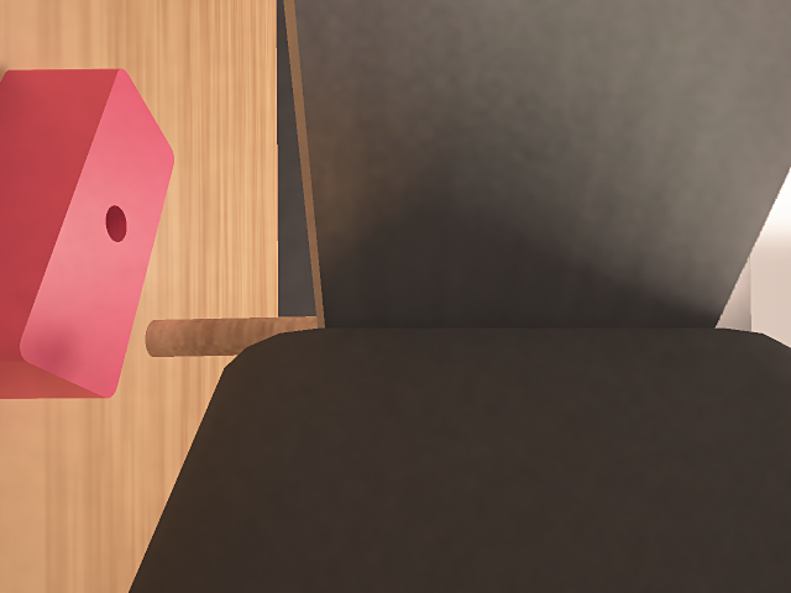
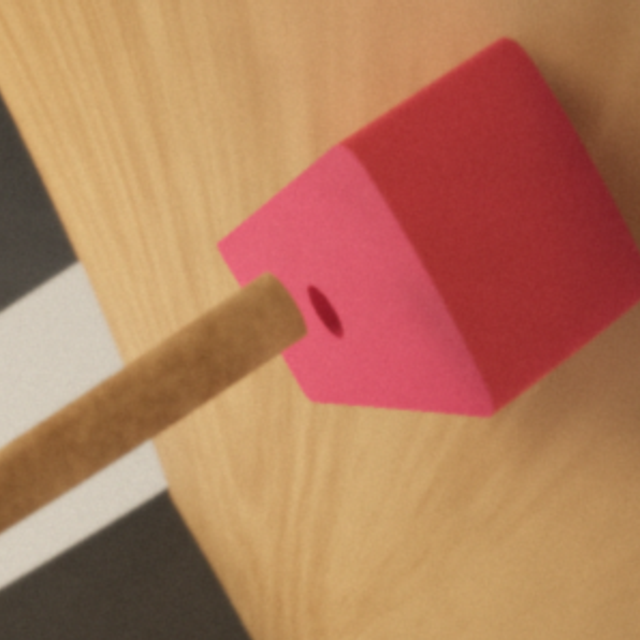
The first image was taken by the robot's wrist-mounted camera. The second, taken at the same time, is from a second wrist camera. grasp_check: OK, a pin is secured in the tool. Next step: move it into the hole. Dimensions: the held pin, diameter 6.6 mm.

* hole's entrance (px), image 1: (116, 223)
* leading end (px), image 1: (154, 338)
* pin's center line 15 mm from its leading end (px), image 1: (239, 336)
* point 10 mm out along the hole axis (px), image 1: (169, 223)
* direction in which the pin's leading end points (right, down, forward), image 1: [-1.00, 0.02, 0.01]
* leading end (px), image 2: (285, 304)
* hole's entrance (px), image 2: (325, 311)
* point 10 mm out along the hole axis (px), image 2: (255, 357)
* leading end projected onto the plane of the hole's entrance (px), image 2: (367, 249)
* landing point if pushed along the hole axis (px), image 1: (99, 338)
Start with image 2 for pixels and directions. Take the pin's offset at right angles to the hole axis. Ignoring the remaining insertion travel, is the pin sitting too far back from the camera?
No.
